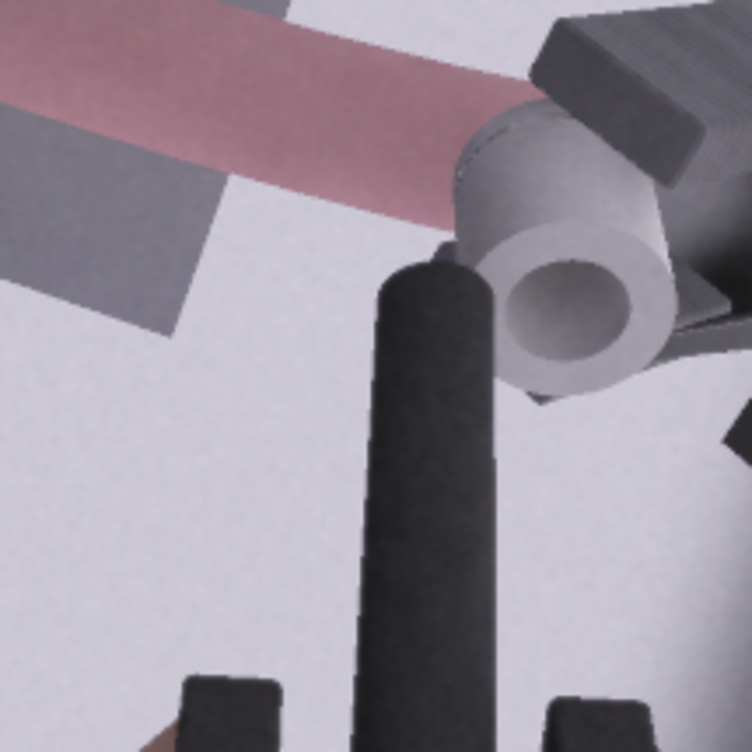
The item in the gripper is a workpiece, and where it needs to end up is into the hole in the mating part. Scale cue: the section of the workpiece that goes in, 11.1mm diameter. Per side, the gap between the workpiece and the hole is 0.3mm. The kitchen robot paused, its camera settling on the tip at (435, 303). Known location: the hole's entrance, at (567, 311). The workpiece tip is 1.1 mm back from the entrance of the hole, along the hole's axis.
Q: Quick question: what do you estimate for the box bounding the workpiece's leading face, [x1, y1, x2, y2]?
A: [376, 260, 495, 344]
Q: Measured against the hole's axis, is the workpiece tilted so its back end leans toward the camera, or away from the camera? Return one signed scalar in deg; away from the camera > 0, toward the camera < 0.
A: +10
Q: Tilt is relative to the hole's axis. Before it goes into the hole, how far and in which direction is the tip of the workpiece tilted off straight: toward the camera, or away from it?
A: 10° toward the camera
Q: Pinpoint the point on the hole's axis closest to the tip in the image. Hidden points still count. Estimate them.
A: (568, 318)
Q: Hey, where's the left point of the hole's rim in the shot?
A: (504, 317)
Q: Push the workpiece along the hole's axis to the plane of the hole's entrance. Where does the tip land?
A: (435, 296)
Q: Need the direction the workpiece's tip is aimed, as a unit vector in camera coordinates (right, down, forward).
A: [0.11, -0.74, 0.67]
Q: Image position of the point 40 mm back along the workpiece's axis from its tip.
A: (425, 657)
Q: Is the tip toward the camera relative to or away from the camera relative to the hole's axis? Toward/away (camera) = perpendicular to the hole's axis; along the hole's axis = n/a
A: toward
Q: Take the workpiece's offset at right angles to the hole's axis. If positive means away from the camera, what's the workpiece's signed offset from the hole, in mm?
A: -3.1 mm
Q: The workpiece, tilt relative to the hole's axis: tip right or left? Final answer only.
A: right
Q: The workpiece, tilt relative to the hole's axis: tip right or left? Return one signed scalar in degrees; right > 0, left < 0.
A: +3
